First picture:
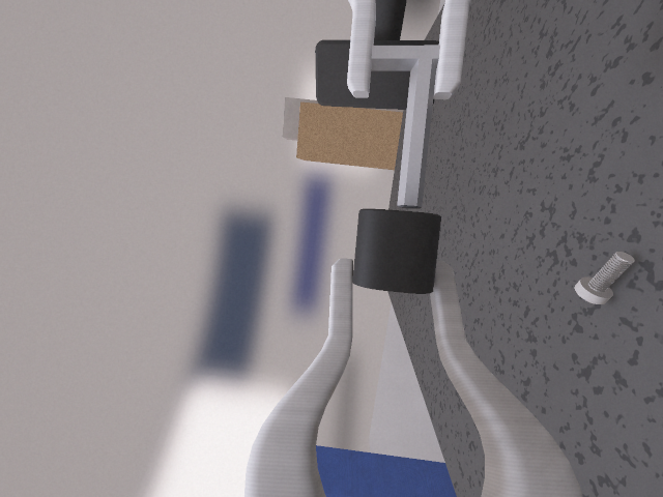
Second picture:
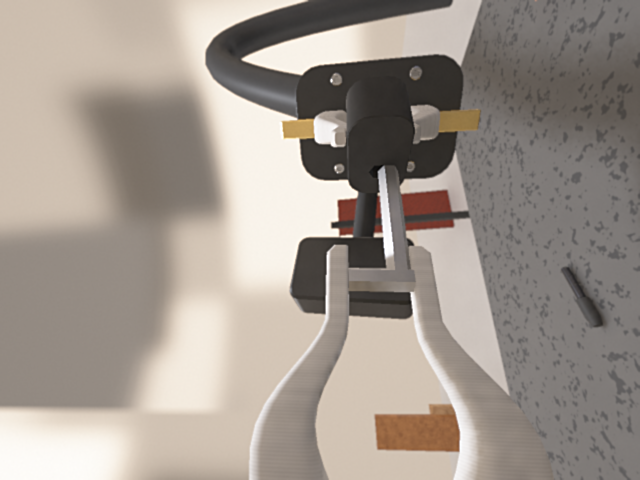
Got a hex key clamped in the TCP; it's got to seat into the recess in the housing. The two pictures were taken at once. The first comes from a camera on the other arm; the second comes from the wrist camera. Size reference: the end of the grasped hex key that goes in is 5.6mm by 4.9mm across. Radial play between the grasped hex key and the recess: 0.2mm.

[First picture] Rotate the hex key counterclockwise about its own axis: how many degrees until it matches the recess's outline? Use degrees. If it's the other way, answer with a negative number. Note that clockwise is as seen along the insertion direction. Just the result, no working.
+4
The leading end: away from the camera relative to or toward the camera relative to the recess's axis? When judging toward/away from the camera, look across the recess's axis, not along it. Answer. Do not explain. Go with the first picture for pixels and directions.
away
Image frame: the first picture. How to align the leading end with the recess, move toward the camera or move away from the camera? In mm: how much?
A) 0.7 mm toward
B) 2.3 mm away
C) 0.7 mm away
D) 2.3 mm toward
D
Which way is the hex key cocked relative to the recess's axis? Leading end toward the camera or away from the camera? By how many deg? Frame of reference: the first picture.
0 degrees
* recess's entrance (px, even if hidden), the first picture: [399, 213]
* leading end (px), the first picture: [409, 207]
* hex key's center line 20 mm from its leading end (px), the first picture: [418, 119]
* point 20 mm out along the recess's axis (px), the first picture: [408, 123]
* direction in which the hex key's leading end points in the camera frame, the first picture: [-0.09, 0.99, 0.07]
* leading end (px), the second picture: [387, 170]
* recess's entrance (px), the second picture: [379, 171]
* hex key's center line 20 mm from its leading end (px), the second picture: [394, 230]
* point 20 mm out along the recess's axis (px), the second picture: [384, 229]
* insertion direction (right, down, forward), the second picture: [0.03, -0.86, 0.50]
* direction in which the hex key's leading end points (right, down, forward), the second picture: [0.03, -0.86, 0.50]
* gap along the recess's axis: 1.6 mm
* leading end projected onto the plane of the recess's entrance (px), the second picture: [387, 166]
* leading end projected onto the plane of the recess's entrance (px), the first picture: [408, 214]
